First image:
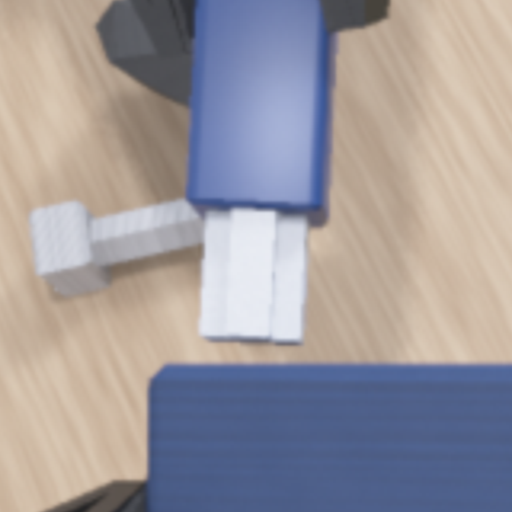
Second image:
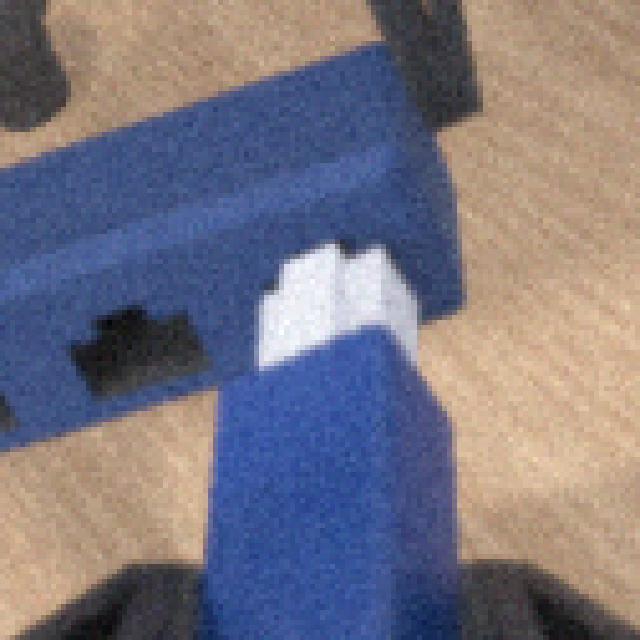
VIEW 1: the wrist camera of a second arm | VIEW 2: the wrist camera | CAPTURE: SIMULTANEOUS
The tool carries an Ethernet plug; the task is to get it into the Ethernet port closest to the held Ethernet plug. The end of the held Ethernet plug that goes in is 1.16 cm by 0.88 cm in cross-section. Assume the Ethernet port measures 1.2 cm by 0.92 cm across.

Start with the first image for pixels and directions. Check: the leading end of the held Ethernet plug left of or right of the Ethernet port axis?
Left
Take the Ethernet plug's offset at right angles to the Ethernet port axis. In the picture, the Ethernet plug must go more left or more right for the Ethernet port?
More right
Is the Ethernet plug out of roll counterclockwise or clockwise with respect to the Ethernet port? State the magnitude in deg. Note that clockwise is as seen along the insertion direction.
Counterclockwise, 8°
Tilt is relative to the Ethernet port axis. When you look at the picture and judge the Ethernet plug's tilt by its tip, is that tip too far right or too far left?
The tip is too far left.
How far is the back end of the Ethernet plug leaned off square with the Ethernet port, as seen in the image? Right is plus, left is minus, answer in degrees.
2°
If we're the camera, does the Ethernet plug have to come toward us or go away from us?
away from us
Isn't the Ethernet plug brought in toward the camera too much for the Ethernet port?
Yes
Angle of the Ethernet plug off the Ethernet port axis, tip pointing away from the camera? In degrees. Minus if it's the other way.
-1
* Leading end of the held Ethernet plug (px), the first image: (253, 341)
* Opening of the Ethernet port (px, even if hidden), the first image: (260, 367)
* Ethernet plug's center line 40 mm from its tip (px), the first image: (269, 12)
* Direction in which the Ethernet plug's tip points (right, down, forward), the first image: [-0.04, 1.00, -0.05]
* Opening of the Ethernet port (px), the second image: (340, 295)
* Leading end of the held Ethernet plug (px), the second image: (339, 297)
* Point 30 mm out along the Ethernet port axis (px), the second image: (344, 516)
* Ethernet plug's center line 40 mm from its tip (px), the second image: (332, 628)
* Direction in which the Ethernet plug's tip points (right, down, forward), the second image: [0.01, -0.65, 0.76]
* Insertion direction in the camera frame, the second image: [-0.02, -0.63, 0.78]
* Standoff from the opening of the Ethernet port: 3.0 mm
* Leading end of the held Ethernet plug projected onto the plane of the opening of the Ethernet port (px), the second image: (339, 278)
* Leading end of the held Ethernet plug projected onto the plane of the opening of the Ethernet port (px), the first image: (252, 366)
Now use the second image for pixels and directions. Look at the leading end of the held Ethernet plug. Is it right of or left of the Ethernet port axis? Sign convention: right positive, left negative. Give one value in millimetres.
-0.1
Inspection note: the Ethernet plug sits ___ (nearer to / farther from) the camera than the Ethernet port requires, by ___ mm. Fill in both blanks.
Nearer to, 1.8 mm
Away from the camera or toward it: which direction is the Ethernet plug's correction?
Away from the camera.
